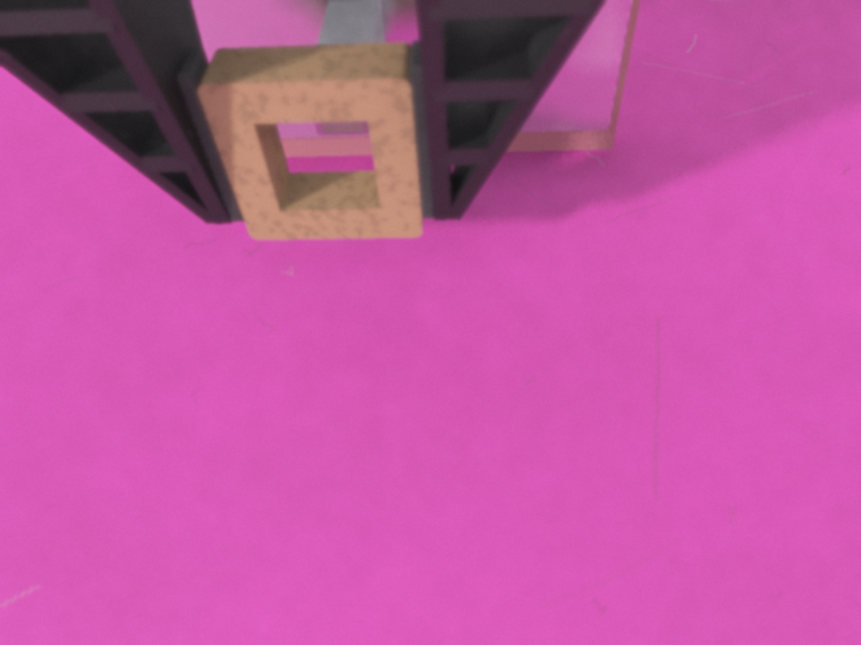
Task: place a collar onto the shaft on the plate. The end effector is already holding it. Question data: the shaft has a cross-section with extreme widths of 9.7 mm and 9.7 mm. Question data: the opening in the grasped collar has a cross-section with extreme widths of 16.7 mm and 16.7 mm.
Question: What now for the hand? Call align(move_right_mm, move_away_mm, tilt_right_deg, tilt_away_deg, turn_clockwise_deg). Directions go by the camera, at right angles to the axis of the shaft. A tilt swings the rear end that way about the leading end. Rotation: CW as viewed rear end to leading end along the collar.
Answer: align(1.3, -1.9, 0, 0, 0)
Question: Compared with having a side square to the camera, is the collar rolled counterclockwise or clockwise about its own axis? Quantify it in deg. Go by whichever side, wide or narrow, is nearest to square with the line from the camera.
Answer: 20 degrees counterclockwise
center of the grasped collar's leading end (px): (329, 130)
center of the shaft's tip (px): (340, 114)
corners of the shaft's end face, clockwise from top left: (315, 96), (358, 94), (364, 132), (323, 133)
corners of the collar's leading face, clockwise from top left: (211, 47), (413, 40), (425, 198), (262, 201)
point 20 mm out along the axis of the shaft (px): (324, 194)
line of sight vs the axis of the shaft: 35 degrees
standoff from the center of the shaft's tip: 2.4 mm
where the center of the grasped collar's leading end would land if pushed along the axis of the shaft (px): (330, 121)
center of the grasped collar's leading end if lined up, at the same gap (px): (338, 123)
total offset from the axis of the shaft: 2.2 mm
